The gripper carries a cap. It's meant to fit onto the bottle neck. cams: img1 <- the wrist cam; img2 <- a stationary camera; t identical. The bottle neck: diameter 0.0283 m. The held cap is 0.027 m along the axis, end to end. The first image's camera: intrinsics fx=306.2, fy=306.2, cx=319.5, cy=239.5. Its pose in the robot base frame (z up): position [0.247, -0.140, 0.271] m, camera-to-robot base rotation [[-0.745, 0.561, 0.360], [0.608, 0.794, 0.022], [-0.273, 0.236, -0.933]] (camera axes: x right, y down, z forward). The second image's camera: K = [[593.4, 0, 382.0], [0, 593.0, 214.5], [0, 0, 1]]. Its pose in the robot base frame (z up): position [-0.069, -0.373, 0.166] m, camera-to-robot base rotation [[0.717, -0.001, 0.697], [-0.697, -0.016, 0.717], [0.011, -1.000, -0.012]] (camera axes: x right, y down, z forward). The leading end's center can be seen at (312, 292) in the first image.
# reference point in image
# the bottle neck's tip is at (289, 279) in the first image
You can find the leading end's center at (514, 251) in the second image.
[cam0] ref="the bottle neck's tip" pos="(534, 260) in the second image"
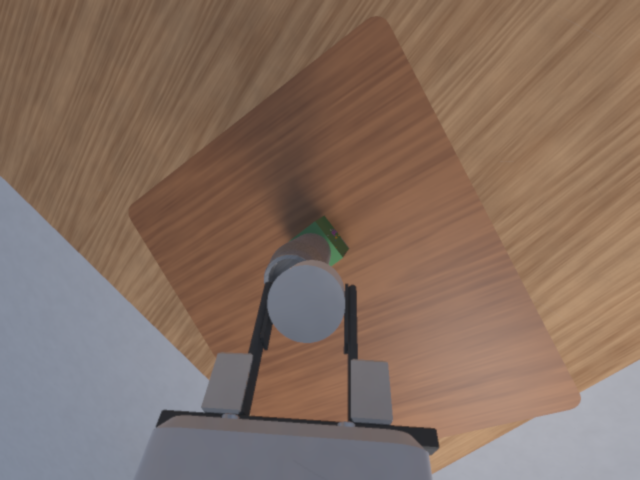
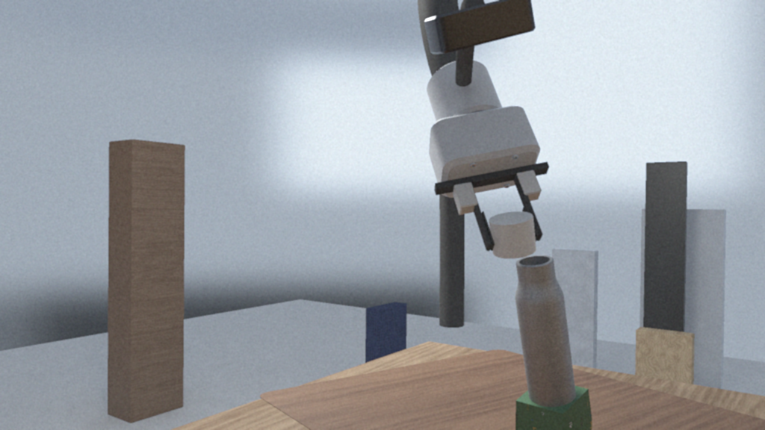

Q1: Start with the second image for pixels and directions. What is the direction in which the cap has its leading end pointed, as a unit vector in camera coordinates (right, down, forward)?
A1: [0.16, 0.95, 0.26]
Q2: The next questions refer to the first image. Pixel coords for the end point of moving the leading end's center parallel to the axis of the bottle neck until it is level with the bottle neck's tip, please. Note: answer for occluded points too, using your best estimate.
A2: (313, 287)
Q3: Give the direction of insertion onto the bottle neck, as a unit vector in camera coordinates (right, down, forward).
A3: [0.07, -0.08, 0.99]
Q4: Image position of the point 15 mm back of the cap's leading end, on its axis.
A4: (308, 298)
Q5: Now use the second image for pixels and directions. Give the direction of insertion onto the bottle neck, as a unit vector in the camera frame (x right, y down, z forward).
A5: [0.17, 0.97, 0.19]
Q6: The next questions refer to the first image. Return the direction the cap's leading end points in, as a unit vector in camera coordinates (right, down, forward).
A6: [0.07, -0.01, 1.00]
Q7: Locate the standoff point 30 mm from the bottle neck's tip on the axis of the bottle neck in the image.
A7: (277, 294)
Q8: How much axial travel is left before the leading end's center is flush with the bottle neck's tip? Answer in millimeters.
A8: 9.4 mm
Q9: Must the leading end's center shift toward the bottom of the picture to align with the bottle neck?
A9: No
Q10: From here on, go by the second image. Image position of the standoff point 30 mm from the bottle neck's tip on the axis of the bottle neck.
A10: (529, 222)
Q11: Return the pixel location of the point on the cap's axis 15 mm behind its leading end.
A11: (512, 232)
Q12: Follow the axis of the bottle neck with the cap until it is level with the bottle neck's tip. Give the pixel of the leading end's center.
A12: (516, 262)
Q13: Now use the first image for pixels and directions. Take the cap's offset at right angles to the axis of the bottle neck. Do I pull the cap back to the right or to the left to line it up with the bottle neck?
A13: left
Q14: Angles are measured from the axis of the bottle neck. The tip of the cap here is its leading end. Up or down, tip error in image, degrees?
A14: Down 4°
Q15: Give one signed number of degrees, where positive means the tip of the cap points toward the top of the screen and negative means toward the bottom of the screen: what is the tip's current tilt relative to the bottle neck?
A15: -4
